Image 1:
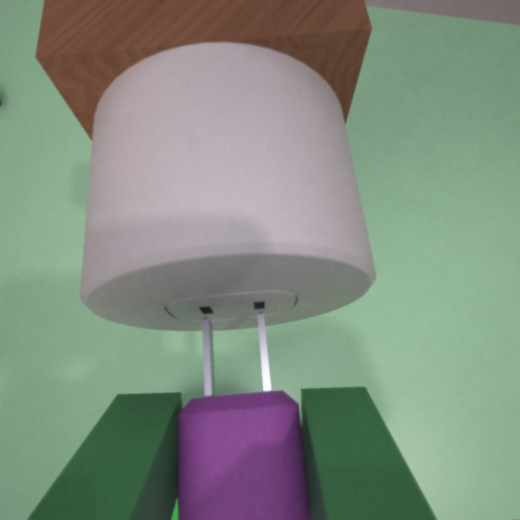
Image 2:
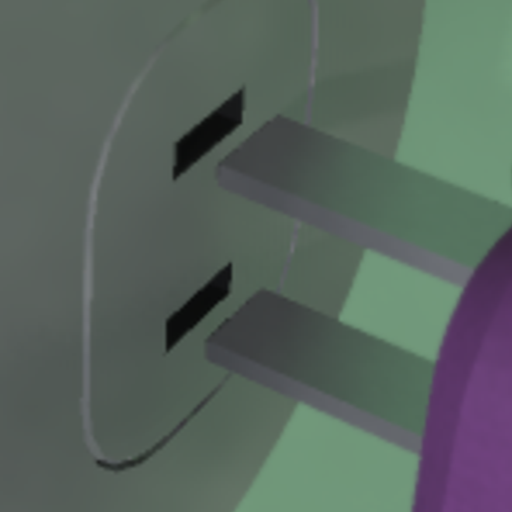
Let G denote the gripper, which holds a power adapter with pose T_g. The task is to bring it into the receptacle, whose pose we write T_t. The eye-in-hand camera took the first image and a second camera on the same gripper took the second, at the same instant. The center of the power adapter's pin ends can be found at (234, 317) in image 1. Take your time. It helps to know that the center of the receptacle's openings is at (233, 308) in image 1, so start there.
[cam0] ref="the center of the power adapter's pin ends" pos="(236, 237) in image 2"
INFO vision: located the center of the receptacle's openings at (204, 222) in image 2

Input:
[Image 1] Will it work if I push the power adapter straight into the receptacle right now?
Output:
Yes. It's lined up and straight, so push it straight in.

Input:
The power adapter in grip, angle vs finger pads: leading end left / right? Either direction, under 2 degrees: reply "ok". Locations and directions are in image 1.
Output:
left

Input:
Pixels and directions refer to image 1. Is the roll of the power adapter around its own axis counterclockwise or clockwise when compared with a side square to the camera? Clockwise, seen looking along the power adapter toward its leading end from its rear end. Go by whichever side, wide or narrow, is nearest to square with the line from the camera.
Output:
counterclockwise
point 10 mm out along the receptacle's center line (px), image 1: (235, 350)
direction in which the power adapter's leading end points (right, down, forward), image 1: [-0.09, -0.93, 0.35]
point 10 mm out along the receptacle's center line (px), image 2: (350, 283)
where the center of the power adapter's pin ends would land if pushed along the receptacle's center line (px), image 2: (201, 222)
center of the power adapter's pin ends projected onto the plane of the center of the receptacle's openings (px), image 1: (233, 307)
